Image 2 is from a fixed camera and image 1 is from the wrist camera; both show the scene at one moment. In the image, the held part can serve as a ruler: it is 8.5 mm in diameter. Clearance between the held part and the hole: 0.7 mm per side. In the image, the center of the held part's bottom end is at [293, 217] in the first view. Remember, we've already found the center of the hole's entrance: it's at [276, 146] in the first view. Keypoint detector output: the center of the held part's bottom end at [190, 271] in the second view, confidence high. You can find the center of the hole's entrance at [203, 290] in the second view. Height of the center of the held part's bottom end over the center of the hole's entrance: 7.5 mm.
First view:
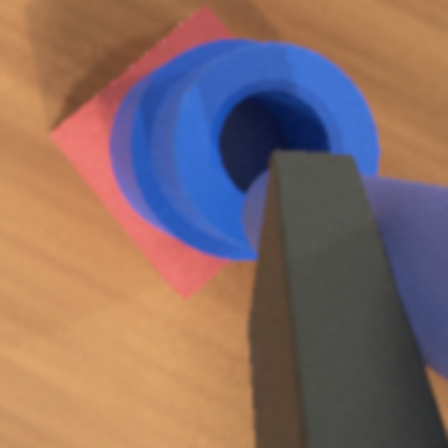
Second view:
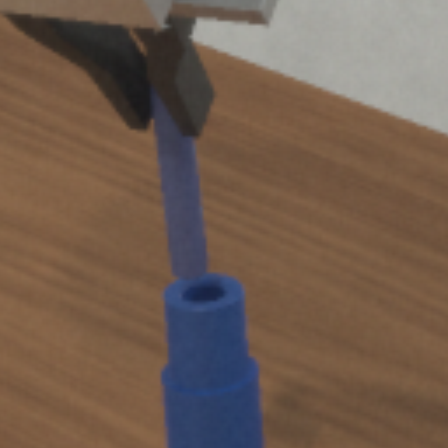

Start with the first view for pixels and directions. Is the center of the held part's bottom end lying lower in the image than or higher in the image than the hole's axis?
lower
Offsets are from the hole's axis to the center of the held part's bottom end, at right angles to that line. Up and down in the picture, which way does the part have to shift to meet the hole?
Up
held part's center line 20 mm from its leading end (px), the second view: [181, 190]
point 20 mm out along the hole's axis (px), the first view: [328, 145]
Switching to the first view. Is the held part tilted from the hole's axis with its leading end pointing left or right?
right
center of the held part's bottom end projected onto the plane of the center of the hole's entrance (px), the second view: [192, 301]
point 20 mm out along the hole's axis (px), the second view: [197, 210]
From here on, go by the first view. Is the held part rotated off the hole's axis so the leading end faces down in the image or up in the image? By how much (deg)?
1 degree up
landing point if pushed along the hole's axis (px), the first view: [276, 213]
